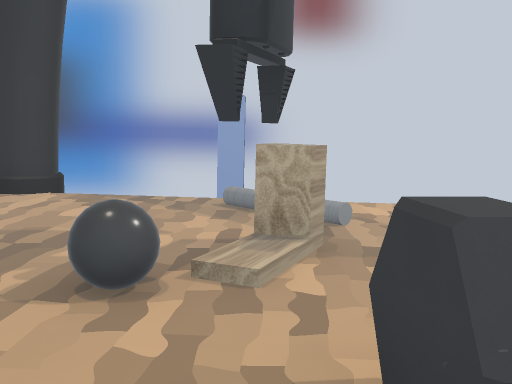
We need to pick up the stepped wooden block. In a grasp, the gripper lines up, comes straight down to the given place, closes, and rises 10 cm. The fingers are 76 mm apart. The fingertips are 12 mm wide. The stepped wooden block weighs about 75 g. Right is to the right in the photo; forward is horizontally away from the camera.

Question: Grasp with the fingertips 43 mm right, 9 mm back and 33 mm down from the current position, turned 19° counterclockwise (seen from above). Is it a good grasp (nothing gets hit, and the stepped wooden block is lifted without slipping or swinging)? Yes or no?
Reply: Yes
